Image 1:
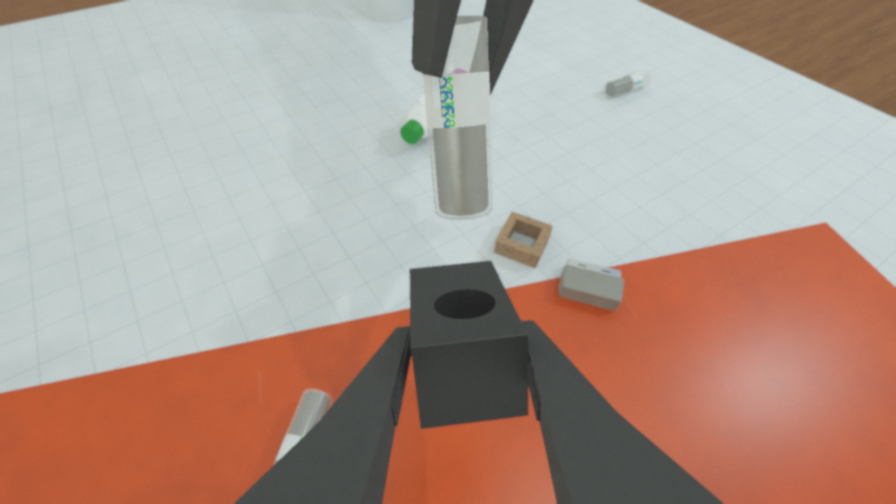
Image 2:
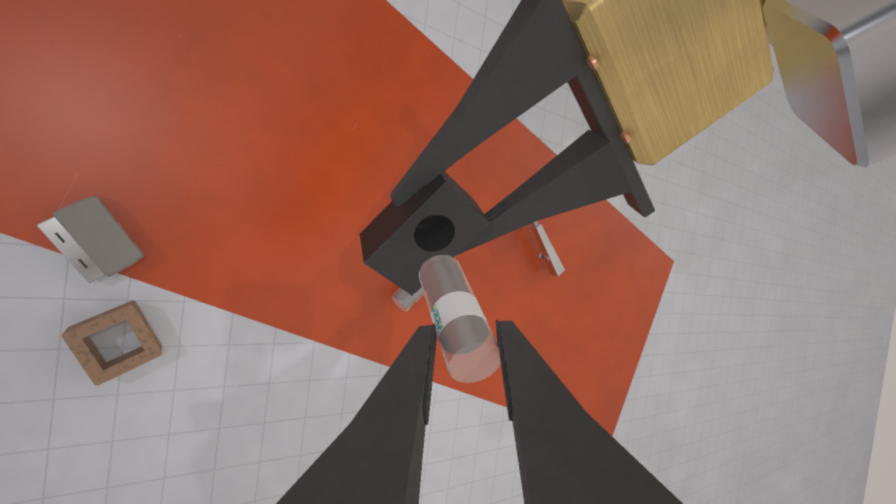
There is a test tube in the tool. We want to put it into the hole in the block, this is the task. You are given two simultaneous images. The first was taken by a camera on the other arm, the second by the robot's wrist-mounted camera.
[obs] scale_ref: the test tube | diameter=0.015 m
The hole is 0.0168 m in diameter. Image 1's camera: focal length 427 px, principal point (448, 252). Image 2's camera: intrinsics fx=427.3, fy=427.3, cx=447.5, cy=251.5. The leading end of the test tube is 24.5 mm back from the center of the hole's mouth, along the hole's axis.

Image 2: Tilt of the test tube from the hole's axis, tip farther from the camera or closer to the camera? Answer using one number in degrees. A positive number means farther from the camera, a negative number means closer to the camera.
0.0
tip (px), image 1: (464, 212)
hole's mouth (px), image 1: (464, 303)
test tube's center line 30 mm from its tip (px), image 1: (456, 87)
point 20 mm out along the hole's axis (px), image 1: (460, 233)
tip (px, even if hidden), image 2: (439, 271)
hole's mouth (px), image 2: (434, 233)
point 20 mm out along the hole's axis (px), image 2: (446, 260)
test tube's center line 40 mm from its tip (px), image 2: (471, 353)
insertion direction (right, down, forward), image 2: [-0.24, -0.52, 0.82]
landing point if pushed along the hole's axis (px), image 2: (425, 236)
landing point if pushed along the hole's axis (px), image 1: (469, 296)
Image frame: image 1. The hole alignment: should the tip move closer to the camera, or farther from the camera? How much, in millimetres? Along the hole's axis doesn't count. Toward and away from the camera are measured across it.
closer, 3.5 mm
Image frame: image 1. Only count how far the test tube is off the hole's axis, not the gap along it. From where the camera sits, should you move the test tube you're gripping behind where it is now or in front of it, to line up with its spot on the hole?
In front
